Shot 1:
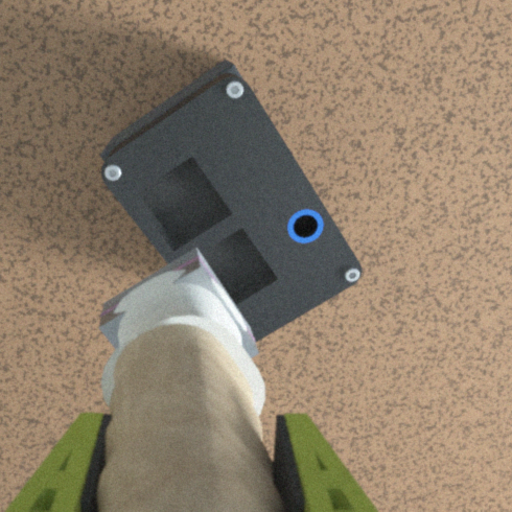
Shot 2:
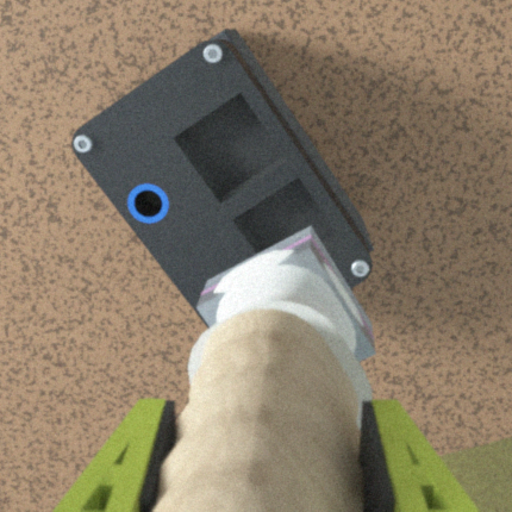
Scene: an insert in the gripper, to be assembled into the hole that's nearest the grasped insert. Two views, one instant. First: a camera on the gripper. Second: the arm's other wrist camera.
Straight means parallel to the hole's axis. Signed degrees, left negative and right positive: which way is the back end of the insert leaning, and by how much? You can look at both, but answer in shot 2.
-2.8°

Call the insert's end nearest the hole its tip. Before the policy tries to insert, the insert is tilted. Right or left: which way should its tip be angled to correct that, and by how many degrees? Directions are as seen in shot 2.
Left, 2.8 degrees

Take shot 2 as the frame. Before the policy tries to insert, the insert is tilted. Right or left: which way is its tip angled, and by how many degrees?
Right, 2.8 degrees

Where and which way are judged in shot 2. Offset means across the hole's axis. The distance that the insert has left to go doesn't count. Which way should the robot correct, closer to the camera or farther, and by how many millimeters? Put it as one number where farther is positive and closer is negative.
+7.6 mm

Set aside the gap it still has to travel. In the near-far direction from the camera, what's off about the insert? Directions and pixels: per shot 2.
It's too near the camera.

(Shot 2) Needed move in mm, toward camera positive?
-7.6 mm

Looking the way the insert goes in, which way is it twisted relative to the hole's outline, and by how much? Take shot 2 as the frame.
Clockwise, 2.9°

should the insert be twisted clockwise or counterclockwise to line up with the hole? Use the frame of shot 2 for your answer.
counterclockwise

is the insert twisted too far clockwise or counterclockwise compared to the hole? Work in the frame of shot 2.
clockwise

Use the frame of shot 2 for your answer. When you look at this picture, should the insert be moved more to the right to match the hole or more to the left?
left

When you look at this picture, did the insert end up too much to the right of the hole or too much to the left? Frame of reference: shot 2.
right

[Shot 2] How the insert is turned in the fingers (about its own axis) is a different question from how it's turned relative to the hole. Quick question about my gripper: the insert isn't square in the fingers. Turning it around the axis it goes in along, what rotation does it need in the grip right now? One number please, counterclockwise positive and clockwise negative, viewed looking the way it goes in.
-32.0°

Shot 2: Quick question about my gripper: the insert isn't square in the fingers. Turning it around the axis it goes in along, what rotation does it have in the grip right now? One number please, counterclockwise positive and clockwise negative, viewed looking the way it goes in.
32.0°

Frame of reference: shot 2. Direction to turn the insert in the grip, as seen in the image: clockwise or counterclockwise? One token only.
clockwise

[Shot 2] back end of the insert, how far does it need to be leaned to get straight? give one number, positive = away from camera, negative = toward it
-2.1°
